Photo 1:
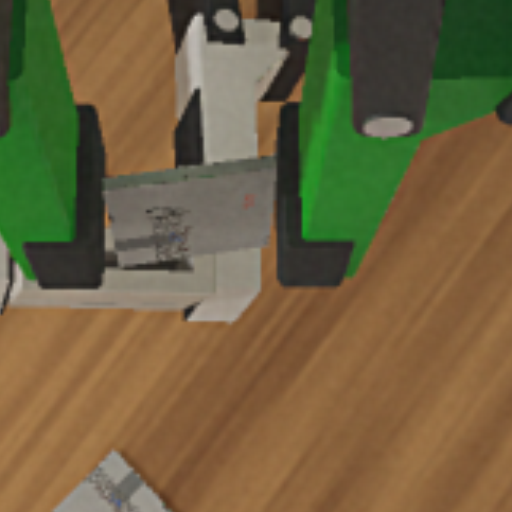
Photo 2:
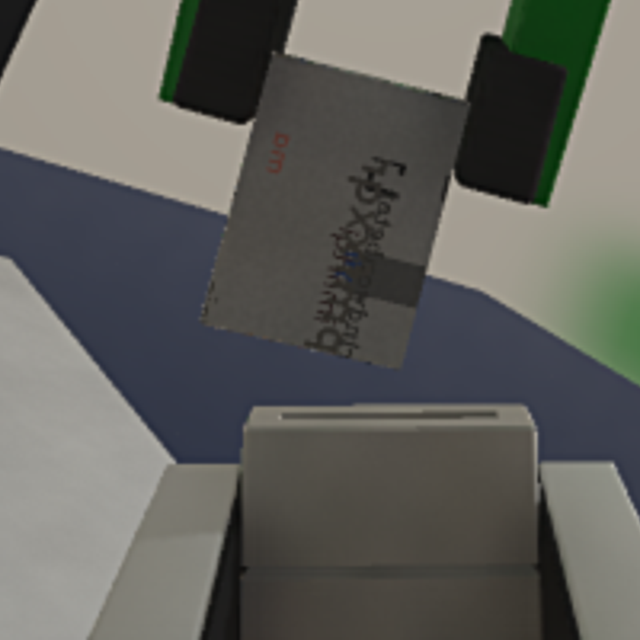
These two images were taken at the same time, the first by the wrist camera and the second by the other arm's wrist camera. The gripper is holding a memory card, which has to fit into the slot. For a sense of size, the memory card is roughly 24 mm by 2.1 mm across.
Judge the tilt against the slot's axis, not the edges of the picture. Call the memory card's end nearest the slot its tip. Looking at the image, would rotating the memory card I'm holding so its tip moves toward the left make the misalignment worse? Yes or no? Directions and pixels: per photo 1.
No

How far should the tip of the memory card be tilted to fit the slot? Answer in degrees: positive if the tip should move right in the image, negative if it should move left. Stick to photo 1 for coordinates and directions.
-15°

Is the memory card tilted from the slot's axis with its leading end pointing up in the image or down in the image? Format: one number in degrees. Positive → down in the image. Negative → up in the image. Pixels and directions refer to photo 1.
10

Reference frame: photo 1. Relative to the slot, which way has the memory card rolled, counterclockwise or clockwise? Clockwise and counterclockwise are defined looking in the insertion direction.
Counterclockwise

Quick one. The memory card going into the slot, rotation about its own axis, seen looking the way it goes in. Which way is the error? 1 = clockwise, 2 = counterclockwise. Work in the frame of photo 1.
2

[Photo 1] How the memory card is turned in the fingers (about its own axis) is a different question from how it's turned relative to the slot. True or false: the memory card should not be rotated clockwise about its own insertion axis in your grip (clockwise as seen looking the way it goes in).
False

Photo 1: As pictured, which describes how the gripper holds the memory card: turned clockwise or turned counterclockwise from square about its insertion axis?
It's held turned counterclockwise from square.
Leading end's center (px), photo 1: (193, 250)
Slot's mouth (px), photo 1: (120, 259)
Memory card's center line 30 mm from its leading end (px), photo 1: (190, 178)
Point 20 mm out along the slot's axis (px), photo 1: (146, 239)
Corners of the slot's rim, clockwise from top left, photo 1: (43, 247), (194, 253), (194, 271), (43, 266)
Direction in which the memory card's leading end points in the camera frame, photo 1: [-0.01, 0.33, 0.94]
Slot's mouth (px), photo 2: (389, 415)
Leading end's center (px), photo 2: (300, 344)
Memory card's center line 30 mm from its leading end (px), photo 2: (367, 93)
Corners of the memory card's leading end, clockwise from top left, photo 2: (200, 317), (398, 363), (400, 371), (199, 324)
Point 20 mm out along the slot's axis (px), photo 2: (388, 234)
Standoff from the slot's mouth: 8 mm
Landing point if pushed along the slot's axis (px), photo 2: (299, 417)
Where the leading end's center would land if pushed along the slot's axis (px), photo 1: (181, 258)
